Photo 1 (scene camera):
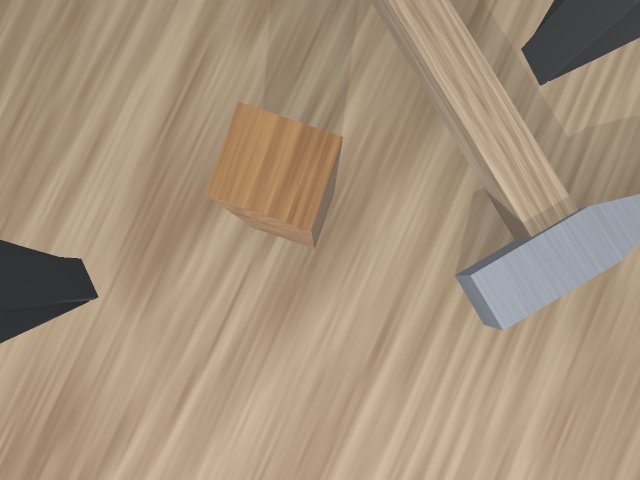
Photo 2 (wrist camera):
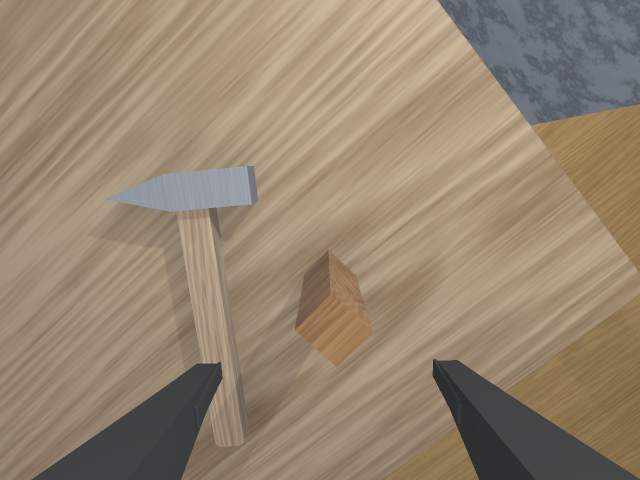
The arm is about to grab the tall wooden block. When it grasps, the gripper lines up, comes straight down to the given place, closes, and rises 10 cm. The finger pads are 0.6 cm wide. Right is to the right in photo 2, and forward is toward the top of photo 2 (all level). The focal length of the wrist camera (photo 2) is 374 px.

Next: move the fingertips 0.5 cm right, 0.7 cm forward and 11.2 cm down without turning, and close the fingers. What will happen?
A finger catches its edge, and pushes it aside.

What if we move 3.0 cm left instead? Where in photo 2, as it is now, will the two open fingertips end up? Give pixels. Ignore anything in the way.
[138, 369] and [348, 367]

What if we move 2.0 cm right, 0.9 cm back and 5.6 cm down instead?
[292, 327] and [440, 324]
